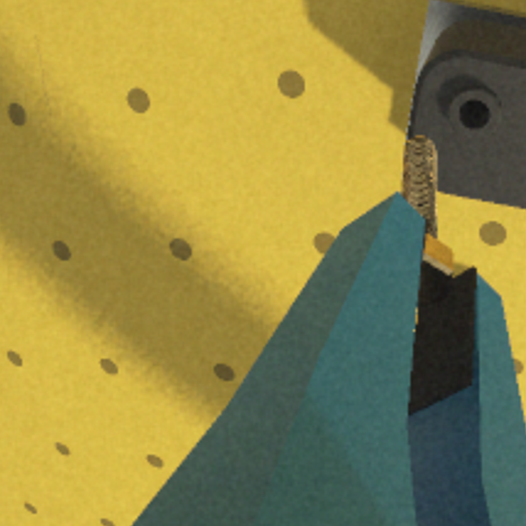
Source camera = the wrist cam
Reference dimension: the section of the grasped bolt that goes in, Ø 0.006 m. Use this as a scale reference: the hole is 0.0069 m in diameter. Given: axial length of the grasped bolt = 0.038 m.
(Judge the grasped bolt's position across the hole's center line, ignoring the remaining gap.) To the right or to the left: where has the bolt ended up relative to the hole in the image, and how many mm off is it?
To the left, 8.7 mm
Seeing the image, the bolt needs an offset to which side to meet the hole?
The right
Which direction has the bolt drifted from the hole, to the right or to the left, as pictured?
It has drifted to the left.
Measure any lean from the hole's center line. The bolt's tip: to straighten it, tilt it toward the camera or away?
Away, by 6°.
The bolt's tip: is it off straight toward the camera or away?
Toward, by 6°.
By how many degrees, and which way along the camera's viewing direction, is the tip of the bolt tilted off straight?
6° toward the camera
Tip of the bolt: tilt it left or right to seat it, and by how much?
Right by 9°
